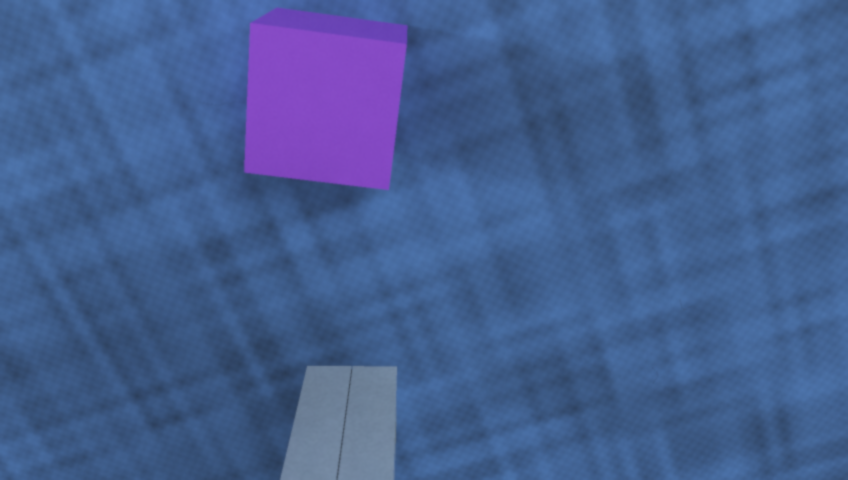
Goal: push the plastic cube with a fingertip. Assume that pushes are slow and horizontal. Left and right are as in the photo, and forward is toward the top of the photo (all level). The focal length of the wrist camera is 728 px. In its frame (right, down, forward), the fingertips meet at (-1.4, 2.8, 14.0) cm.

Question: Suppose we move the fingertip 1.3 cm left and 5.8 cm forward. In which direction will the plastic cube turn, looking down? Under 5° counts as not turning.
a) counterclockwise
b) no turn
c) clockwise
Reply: c

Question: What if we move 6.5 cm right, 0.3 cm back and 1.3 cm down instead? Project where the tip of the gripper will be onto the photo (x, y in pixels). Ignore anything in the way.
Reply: (663, 357)
